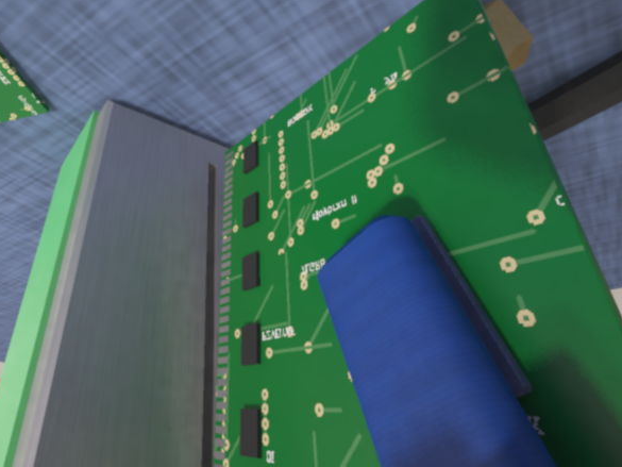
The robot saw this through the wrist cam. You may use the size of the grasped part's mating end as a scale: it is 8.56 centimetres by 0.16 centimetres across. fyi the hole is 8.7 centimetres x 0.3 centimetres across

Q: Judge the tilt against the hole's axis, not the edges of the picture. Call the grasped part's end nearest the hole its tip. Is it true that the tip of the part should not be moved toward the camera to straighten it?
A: No

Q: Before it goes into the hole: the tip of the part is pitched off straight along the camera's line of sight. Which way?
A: Away from the lens

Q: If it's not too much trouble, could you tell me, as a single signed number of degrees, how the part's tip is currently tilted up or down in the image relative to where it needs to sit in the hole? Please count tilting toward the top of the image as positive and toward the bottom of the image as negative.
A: +6°

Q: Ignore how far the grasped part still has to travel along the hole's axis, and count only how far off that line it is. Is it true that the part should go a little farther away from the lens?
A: Yes

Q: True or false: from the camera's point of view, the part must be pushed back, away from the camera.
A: True

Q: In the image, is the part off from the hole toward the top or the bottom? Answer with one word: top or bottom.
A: bottom

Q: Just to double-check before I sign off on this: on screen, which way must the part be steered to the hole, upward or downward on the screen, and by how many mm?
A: Upward, 1.6 mm
